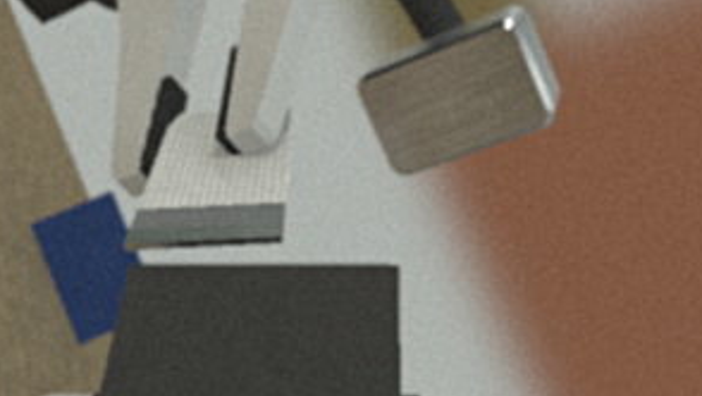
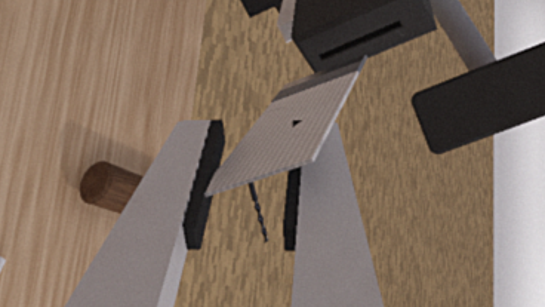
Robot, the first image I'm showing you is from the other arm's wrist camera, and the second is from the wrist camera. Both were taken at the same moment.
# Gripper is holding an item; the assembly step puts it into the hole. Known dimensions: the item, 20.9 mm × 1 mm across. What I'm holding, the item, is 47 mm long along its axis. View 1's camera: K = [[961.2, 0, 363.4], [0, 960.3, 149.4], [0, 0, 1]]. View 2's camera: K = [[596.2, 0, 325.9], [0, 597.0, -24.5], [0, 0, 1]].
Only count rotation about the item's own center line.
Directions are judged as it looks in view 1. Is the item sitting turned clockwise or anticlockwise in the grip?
clockwise
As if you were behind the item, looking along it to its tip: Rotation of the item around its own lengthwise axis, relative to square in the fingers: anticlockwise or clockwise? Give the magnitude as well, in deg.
25° anticlockwise
